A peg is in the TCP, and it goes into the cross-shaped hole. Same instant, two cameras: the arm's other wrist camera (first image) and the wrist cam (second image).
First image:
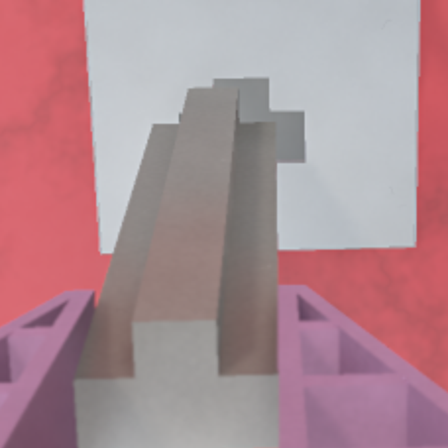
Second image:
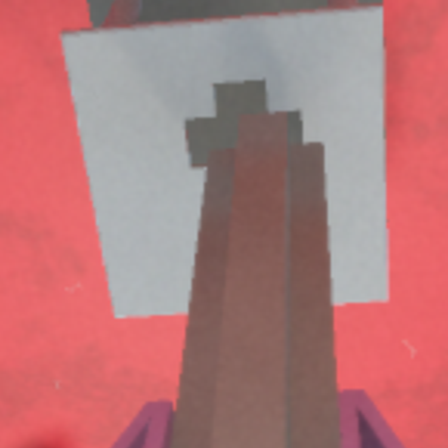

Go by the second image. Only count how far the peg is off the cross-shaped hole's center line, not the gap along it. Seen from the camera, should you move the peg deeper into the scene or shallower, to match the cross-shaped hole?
Shallower
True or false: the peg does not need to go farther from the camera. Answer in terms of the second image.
True
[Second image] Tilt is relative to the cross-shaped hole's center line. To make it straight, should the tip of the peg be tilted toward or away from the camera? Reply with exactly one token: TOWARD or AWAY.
AWAY
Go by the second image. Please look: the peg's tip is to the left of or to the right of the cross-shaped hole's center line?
Right
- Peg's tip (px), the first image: (215, 146)
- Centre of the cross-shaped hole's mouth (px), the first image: (242, 138)
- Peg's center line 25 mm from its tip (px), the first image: (207, 203)
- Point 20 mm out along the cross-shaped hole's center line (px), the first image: (240, 185)
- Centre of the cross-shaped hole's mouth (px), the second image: (244, 139)
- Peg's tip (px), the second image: (267, 167)
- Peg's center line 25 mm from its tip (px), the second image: (265, 248)
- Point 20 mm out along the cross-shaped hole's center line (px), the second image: (239, 191)
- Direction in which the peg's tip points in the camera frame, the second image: [0.02, -0.64, 0.77]
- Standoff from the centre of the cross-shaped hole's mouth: 8.2 mm
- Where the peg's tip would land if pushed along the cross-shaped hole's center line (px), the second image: (268, 147)
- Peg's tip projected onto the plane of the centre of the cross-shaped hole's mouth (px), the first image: (217, 128)
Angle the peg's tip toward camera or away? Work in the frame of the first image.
toward
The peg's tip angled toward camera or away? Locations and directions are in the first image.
away
